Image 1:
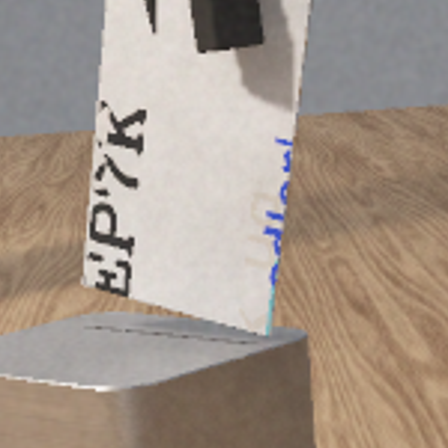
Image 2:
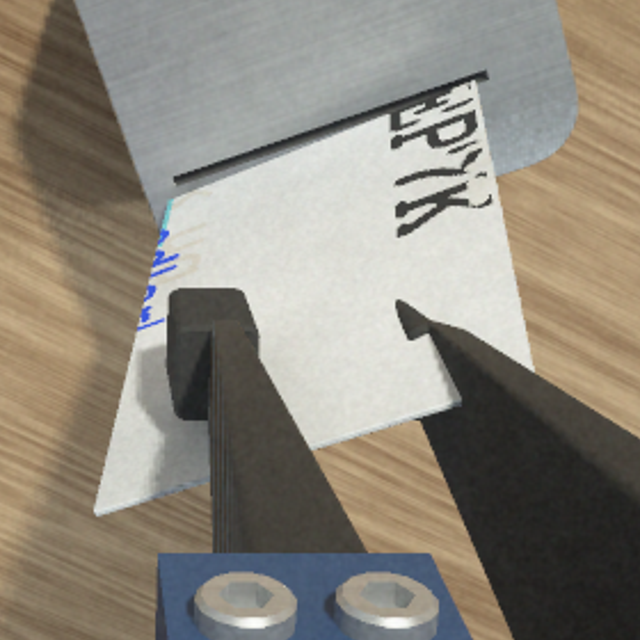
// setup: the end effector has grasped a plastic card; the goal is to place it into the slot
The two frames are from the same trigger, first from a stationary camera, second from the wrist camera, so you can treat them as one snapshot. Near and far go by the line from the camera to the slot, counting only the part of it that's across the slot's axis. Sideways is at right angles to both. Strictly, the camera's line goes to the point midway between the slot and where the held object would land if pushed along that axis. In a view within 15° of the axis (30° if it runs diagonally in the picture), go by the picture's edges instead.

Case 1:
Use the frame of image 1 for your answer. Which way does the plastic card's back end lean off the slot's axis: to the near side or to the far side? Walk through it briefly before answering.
If it were straight, the plastic card would be seen about 80° from end-on
It's seen about 77° from end-on
Its back end leans 80 - 77 = 3° to the near side, so its leading end points to the far side
=> near side
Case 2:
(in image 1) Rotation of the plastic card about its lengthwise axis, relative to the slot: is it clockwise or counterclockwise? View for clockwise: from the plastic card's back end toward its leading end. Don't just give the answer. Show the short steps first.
Across its leading end, its midline runs from (87, 286) to (264, 335)
Matched to the slot, that would run from (96, 285) to (256, 337)
So it's rolled about 6° counterclockwise
=> counterclockwise
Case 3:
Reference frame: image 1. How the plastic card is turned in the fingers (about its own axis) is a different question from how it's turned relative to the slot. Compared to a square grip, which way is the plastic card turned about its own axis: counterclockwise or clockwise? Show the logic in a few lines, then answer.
Across its leading end, its midline runs from (87, 286) to (264, 335)
Square in the fingers, that would run from (129, 283) to (223, 339)
So it's rolled about 28° counterclockwise
=> counterclockwise
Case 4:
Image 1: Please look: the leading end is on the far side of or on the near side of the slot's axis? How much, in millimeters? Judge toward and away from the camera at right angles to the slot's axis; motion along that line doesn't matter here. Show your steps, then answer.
Image 1: leading end at (173, 310), slot at (167, 334)
Image 2: leading end at (315, 144), slot at (327, 129)
Let g be the gap along the axis, d the offset away from image 1's camera, and s the offset to the right in image 1
s ≈ 2.0 mm
In image 1 it looks 5.6 mm out along the axis: 0.98 g + 0.19 d = 5.6
In image 2 it looks 1.4 mm out along the axis: 0.29 g + 0.77 d + 0.56 s = 1.4
Solving: g = 6.1 mm, d = -1.9 mm
=> near side, 1.9 mm
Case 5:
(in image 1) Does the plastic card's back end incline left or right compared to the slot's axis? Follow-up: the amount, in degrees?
right, 11°
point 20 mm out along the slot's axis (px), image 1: (159, 249)
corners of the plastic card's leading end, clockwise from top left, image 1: (86, 286), (89, 286), (265, 335), (263, 335)
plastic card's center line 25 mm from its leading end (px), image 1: (184, 202)
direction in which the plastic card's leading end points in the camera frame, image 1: [-0.13, 0.93, 0.34]
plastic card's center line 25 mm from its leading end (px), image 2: (312, 212)
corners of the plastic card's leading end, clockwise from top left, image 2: (175, 197), (465, 83), (467, 87), (178, 201)
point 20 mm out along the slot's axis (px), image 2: (344, 162)
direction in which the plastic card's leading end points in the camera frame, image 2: [0.17, -0.53, 0.83]
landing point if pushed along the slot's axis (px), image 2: (311, 135)
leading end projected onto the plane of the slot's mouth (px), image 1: (176, 335)
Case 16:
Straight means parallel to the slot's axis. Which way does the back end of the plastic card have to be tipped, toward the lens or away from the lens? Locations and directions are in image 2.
Toward the lens
